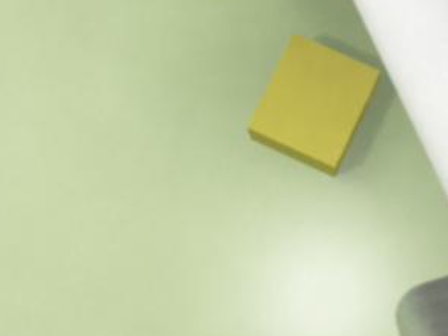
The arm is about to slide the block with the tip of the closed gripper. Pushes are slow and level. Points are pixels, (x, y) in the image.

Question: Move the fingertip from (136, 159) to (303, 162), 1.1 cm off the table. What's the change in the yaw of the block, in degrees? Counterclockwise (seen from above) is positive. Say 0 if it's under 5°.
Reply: 15
